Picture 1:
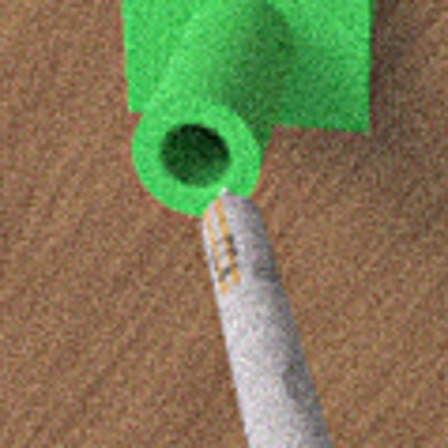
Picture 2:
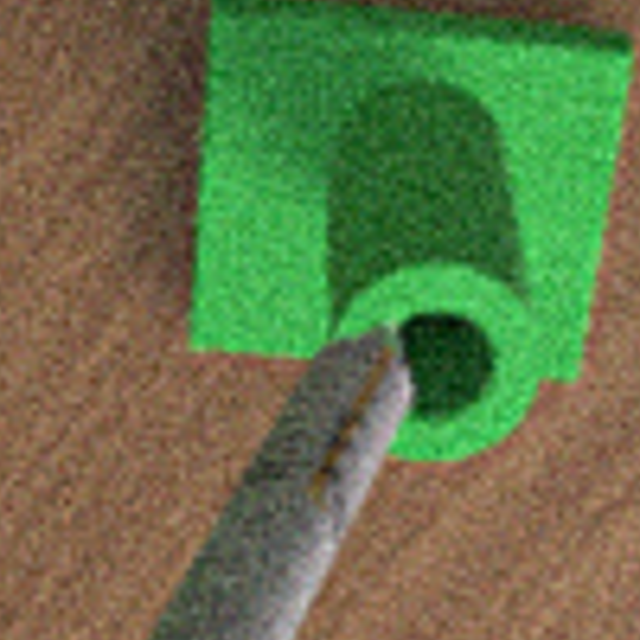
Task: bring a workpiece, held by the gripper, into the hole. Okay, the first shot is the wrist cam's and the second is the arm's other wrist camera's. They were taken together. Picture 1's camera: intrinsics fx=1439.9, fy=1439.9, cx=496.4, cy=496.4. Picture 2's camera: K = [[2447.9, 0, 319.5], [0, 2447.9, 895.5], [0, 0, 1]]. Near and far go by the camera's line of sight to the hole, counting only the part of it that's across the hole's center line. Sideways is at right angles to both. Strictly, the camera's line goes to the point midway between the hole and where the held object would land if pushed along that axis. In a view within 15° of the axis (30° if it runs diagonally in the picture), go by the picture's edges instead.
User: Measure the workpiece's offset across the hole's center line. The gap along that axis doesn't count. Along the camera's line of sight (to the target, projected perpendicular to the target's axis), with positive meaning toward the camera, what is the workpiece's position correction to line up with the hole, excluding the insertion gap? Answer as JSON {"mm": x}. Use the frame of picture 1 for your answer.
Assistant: {"mm": 3}
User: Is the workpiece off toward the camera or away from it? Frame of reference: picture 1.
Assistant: away
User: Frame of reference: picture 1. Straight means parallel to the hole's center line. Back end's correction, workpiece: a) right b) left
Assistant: b
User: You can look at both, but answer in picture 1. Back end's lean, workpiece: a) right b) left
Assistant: a
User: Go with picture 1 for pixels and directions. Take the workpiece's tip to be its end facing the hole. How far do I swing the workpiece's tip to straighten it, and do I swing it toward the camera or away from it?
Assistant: 7°, toward the camera
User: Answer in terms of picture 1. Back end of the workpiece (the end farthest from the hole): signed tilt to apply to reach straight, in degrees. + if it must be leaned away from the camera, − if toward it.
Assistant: 7°
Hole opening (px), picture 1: (196, 158)
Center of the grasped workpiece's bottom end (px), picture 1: (225, 191)
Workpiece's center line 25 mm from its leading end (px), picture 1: (240, 250)
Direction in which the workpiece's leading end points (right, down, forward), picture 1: [-0.25, -0.57, 0.78]
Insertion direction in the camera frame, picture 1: [0.00, -0.61, 0.80]
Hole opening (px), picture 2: (435, 365)
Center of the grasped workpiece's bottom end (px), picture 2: (391, 324)
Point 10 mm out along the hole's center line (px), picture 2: (438, 406)
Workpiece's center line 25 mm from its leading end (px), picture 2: (333, 431)
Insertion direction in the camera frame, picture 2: [0.00, -0.61, 0.80]
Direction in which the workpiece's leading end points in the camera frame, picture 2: [0.25, -0.60, 0.76]
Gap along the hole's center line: 2 mm
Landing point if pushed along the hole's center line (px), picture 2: (390, 317)
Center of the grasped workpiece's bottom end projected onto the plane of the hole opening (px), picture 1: (226, 186)
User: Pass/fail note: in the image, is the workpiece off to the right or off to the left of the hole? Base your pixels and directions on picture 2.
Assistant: Off to the left
